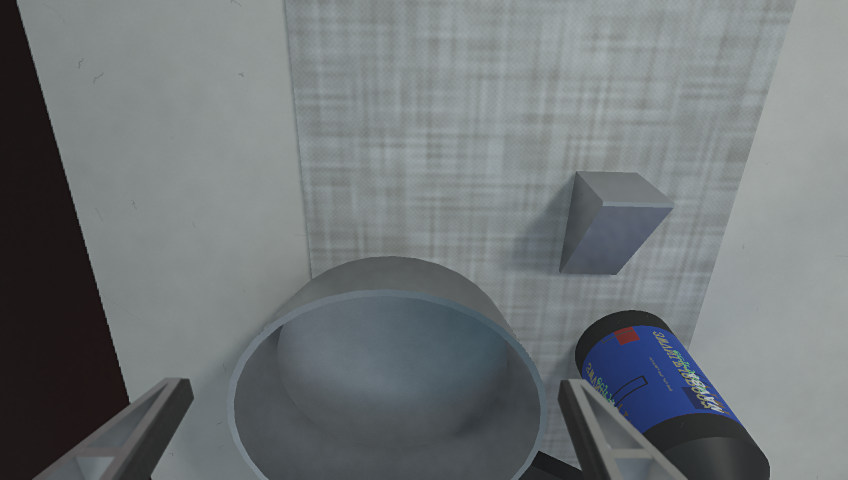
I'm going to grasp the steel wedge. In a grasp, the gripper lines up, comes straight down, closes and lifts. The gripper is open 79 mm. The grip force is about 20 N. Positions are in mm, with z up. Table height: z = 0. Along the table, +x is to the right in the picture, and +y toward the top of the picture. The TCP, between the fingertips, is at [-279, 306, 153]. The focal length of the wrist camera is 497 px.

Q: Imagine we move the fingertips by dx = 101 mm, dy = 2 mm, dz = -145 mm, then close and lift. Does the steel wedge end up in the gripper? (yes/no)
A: no

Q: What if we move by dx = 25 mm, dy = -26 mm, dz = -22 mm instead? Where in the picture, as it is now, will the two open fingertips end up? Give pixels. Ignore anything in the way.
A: [335, 402] and [619, 403]

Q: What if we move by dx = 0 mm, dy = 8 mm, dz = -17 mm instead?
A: [215, 313] and [544, 314]

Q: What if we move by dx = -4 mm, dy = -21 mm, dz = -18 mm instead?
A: [222, 398] and [517, 399]
